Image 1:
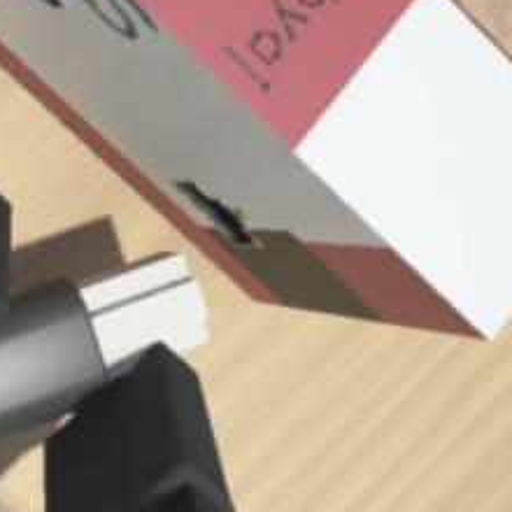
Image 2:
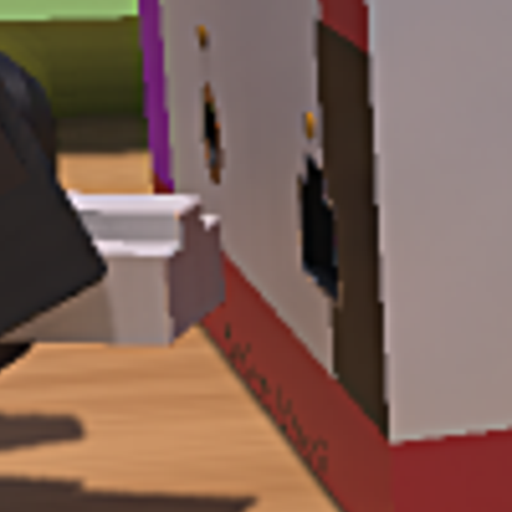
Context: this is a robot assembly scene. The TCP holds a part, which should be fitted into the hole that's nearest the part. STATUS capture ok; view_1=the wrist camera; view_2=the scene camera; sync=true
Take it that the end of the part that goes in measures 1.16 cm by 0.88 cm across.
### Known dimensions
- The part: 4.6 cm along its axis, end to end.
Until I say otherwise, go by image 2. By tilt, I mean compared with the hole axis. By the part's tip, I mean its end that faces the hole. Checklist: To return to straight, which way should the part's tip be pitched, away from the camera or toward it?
The tip should be pitched 29.9° away from the camera.
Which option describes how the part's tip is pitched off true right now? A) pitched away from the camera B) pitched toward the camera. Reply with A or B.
B
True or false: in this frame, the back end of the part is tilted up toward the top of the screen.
True
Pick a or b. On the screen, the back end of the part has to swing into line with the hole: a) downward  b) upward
a
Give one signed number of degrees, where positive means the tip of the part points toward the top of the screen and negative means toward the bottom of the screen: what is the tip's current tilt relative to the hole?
-7.2
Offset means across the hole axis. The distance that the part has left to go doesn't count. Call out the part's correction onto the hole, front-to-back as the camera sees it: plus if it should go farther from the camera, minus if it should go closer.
+4 mm
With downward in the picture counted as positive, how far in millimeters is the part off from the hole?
+2 mm
